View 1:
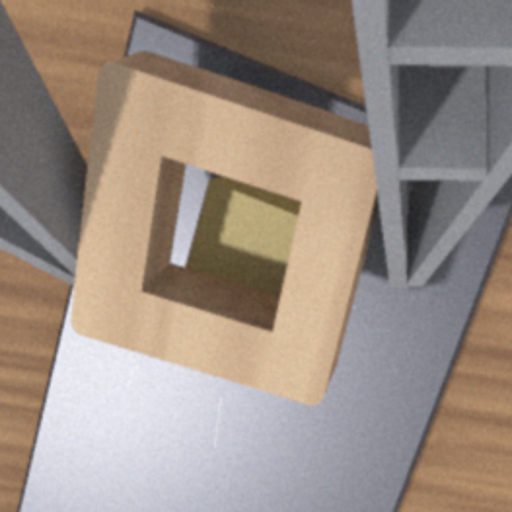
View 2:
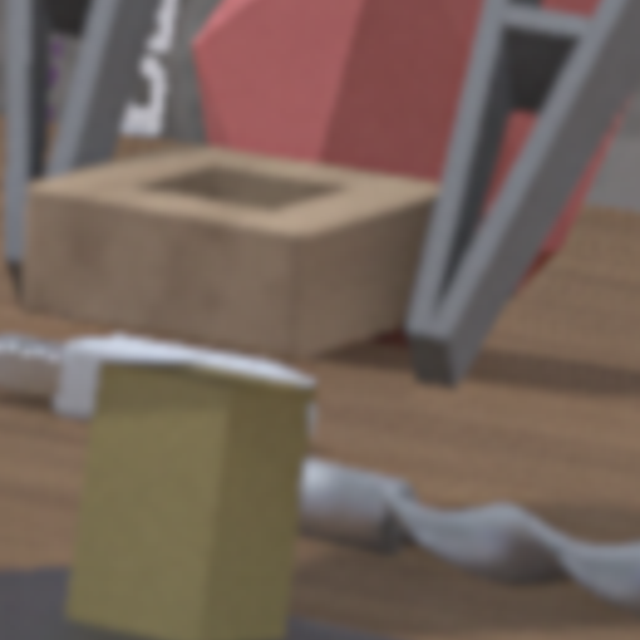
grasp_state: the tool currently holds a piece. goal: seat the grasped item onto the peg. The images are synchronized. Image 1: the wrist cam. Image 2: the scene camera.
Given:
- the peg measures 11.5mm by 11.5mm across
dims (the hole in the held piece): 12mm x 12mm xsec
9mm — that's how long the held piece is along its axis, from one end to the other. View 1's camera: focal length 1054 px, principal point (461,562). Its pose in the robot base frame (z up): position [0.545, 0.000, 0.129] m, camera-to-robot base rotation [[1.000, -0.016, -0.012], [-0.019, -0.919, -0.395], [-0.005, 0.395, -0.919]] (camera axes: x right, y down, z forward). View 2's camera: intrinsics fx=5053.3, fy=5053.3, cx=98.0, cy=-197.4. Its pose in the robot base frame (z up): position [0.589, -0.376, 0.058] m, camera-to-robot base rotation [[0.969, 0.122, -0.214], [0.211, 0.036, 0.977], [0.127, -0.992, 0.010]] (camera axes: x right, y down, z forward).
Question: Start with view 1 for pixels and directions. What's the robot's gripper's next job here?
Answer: Tilt the piece's back end 3 deg right and 8 deg up in the image, pivoting on its leading end. Twist it 4 deg clockwise, as seen from its back end. Move the piece 1 mm left and 4 mm down in the image. Then guide it straight on.
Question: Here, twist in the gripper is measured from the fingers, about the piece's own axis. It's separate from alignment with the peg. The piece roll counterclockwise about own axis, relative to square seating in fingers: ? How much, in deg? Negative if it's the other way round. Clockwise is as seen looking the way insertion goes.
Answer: -16
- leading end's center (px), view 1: (243,221)
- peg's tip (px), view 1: (248,260)
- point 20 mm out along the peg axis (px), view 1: (202,292)
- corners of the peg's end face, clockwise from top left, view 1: (208,180), (321,225), (286,336), (177,294)
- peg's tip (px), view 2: (207,372)
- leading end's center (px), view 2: (235,310)
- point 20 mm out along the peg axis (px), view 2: (242,99)
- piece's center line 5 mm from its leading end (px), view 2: (239,244)
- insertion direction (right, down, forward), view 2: [-0.13, 0.99, -0.01]
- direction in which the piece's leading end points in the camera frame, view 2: [-0.05, 0.99, 0.12]
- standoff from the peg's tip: 4 mm
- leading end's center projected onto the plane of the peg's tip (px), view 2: (228,370)
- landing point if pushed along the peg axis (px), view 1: (252,216)
